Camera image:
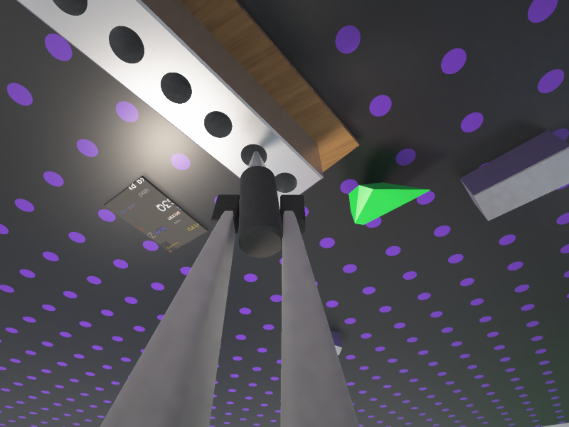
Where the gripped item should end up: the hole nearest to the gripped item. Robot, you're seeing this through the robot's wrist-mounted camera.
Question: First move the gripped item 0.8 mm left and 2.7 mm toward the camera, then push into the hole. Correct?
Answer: No. That move goes the wrong way. Swing the gripped item's rear end 6° left, pivoting on its tip. Shift the gripped item 0.8 mm left and 2.7 mm away from the camera. Then guide it straight in.
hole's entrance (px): (253, 156)
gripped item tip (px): (256, 153)
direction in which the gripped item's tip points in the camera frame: [-0.10, -0.64, 0.76]
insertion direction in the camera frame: [0.00, -0.65, 0.76]
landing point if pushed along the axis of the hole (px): (256, 151)
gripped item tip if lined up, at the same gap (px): (253, 158)
